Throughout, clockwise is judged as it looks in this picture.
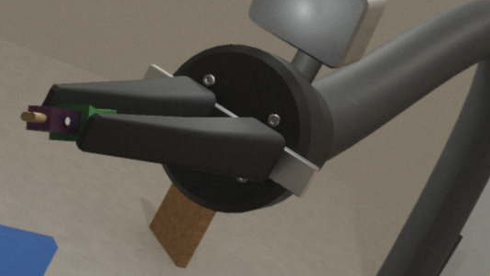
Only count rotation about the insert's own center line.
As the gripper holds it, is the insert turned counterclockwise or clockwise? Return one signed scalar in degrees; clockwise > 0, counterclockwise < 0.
-27.5

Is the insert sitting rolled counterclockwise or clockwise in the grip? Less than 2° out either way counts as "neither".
Counterclockwise
